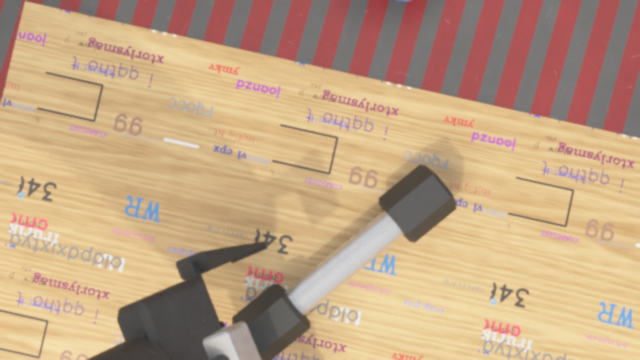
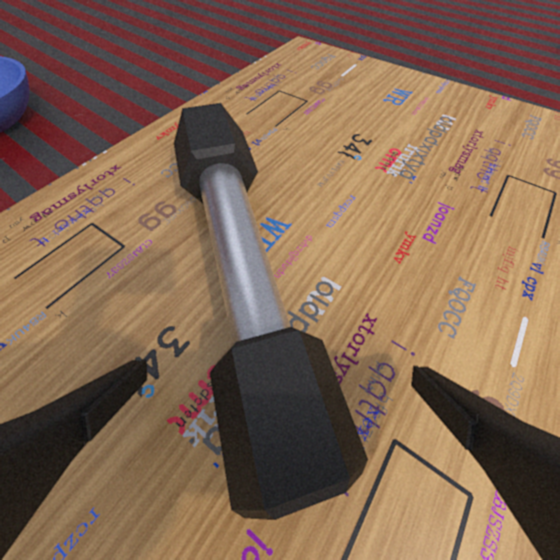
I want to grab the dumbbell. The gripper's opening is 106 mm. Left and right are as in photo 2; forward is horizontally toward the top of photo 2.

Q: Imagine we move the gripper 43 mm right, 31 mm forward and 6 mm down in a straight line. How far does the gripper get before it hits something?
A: About 40 mm
